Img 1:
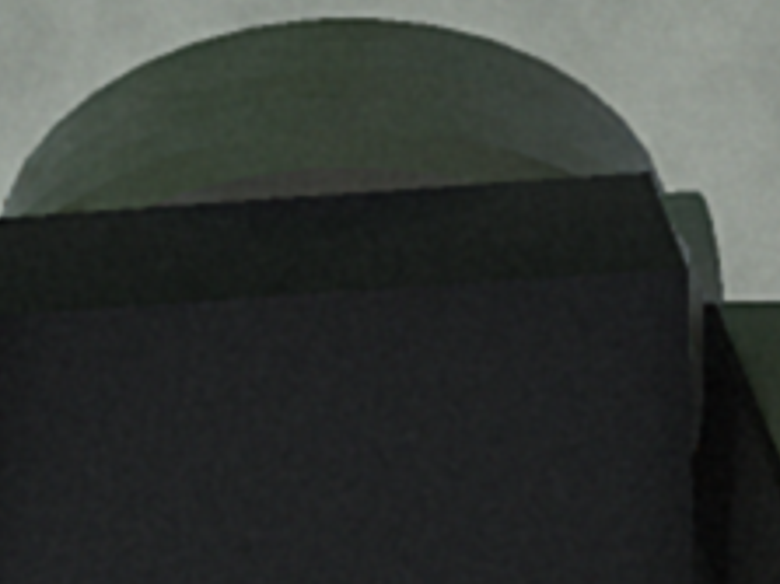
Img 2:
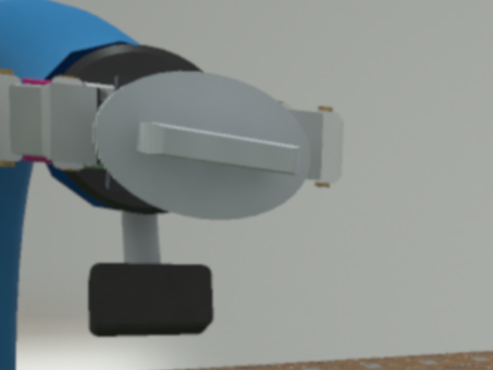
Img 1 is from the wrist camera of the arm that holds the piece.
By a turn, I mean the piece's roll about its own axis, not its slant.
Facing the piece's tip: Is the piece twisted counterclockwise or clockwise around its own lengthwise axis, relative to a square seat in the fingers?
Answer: clockwise

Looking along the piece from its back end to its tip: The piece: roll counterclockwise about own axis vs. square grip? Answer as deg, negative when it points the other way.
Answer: 4

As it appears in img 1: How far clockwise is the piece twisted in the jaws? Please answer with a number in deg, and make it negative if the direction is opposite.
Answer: -4
